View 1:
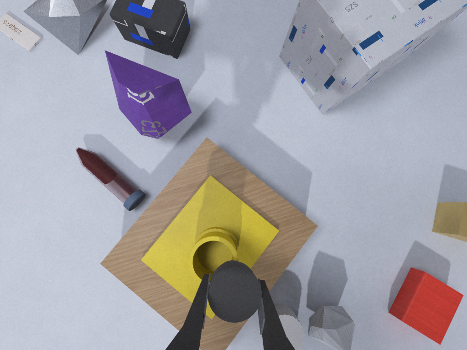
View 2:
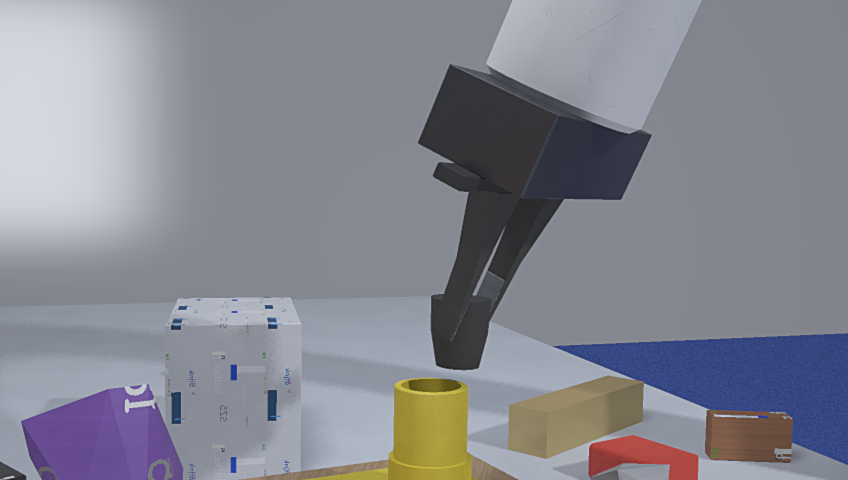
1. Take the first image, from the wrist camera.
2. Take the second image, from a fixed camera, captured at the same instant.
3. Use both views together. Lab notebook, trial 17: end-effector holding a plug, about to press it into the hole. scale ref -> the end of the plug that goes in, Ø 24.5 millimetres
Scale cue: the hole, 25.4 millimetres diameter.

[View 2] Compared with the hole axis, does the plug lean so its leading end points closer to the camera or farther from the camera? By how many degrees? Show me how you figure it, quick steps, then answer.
If it were straight, the plug would be seen about 79° from end-on
It's seen about 79° from end-on
Its tail end leans 79 - 79 = 0°
Answer: 0°
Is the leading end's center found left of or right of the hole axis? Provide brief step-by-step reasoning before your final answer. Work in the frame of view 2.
Leading end at (457,365), hole at (431,385)
Gap along the axis ≈ 7.0 mm
Pushed straight in, it lands at (457,381)
Its miss has a component of 25.7 px right
Scale that way ≈ 2.36 px/mm
Offset = 25.7 / 2.36 = 10.9 mm
Answer: Right
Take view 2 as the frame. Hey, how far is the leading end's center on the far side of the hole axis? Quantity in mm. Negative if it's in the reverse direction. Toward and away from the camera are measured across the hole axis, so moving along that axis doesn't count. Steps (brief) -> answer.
Leading end at (457,365), hole at (431,385)
Gap along the axis ≈ 7.0 mm
Pushed straight in, it lands at (457,381)
Its miss has a component of 4.1 px farther from the camera
Scale that way ≈ 0.52 px/mm
Offset = 4.1 / 0.52 = 7.9 mm
Answer: +7.9
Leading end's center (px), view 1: (232,276)
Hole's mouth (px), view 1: (213,261)
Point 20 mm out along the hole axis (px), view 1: (211,269)
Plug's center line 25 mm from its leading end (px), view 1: (234,291)
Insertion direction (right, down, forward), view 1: [-0.03, 0.12, 0.99]
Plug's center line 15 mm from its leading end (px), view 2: (459,330)
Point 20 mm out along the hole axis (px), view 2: (432,338)
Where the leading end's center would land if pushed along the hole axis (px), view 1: (231,273)
